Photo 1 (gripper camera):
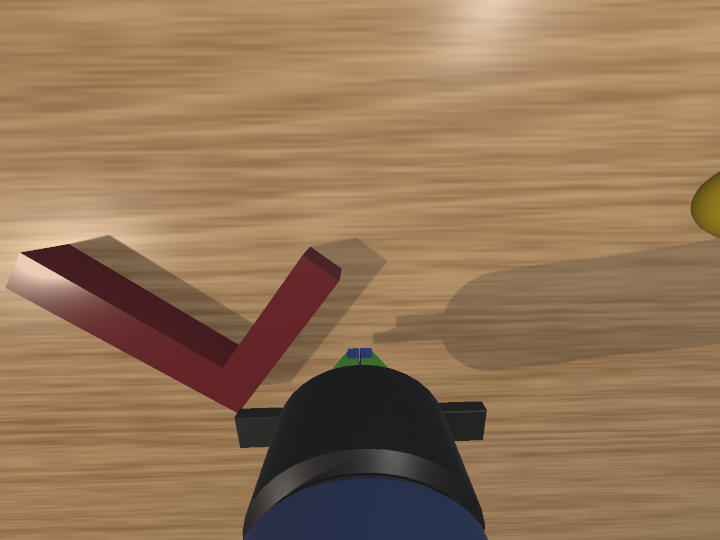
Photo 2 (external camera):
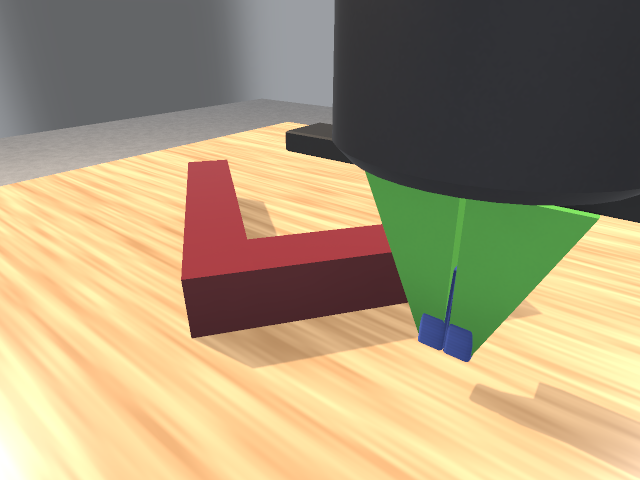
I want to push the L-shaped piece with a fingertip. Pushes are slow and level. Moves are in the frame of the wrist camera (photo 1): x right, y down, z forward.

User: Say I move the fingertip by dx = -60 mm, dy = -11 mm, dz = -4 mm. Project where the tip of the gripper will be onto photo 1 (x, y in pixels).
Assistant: (263, 337)

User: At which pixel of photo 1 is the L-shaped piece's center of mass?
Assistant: (203, 325)

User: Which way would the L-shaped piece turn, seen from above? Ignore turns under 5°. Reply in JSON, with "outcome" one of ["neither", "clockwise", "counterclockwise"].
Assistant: {"outcome": "neither"}

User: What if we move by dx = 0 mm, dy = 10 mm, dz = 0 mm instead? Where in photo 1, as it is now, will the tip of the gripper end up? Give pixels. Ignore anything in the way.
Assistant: (359, 369)

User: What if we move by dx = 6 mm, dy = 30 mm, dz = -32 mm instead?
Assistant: (370, 431)
